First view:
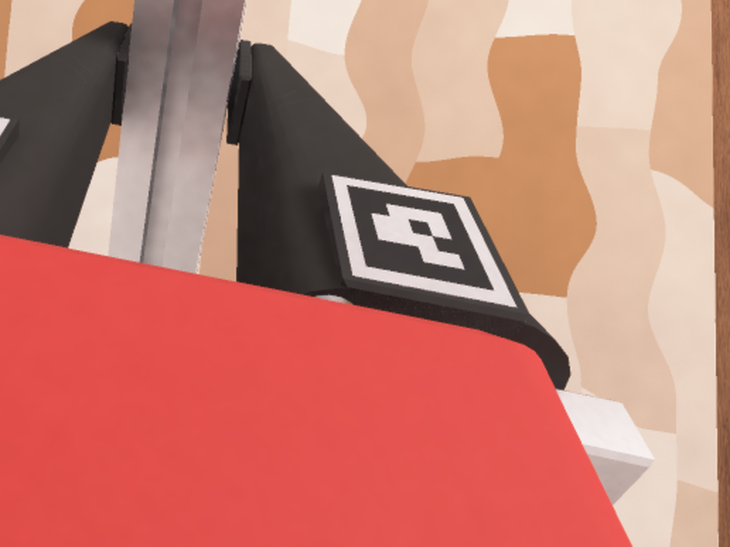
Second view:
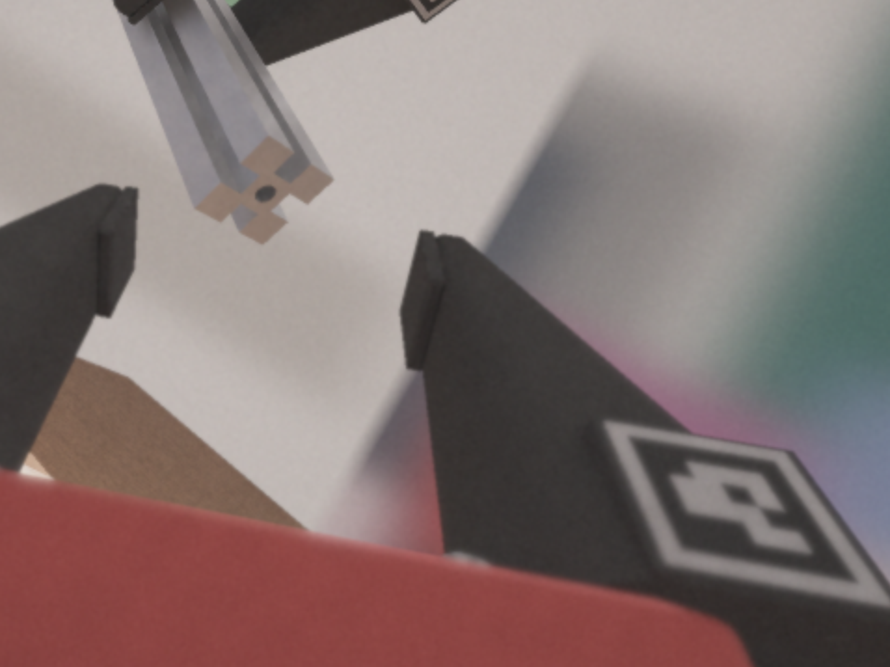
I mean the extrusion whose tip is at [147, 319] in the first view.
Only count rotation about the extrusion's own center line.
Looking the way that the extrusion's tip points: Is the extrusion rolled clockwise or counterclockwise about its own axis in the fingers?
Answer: Clockwise
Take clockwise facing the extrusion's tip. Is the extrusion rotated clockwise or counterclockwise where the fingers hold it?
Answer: Counterclockwise
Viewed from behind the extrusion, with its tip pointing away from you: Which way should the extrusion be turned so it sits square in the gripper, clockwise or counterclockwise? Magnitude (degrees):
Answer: Counterclockwise, 5.5 degrees
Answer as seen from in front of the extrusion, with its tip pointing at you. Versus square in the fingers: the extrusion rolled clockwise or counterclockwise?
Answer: Counterclockwise
